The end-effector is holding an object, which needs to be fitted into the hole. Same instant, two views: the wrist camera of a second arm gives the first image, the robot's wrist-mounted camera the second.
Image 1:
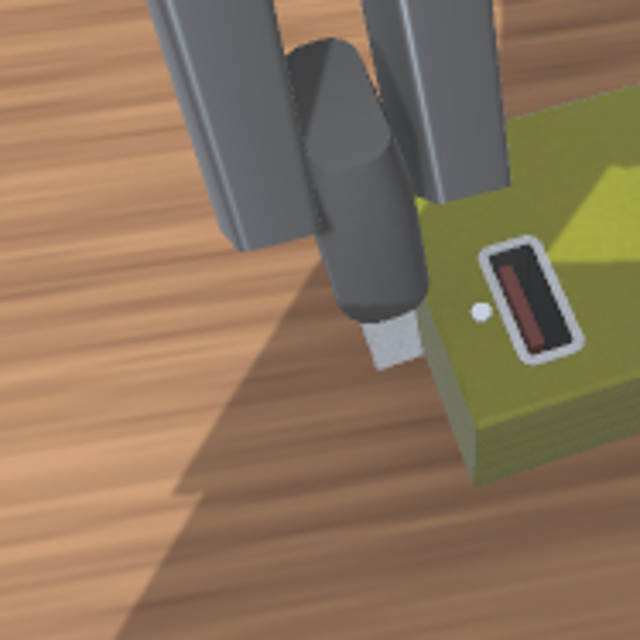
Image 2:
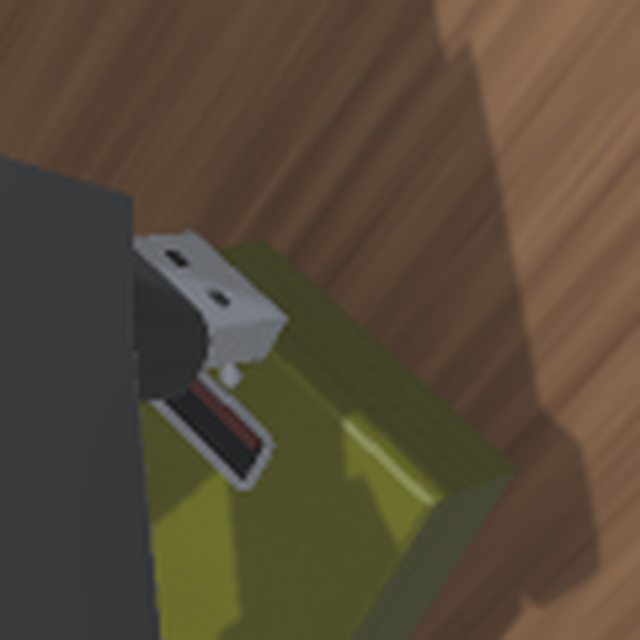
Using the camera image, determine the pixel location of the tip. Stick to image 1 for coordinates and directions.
(381, 310)
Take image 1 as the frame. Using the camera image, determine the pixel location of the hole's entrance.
(530, 298)
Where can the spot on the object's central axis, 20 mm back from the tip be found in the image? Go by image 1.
(354, 194)
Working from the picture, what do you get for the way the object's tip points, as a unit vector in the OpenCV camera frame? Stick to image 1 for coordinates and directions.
[0.06, 0.63, 0.77]
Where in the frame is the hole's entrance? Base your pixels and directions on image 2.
(210, 418)
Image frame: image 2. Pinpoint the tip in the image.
(229, 294)
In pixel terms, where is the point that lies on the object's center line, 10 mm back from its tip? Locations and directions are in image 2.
(152, 304)
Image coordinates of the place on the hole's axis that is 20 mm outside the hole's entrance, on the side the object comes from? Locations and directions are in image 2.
(51, 465)
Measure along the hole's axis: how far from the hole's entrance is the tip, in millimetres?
6.5 mm
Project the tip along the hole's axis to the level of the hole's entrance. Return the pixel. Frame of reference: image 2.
(278, 284)
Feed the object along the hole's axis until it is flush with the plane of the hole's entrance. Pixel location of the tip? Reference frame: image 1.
(383, 344)
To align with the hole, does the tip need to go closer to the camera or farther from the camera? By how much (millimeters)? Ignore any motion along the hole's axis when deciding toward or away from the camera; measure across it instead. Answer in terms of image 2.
11.7 mm farther
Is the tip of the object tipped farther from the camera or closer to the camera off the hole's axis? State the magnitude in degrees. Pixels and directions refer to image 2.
3.6° farther
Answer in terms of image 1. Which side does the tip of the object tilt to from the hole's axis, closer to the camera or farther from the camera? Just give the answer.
Farther
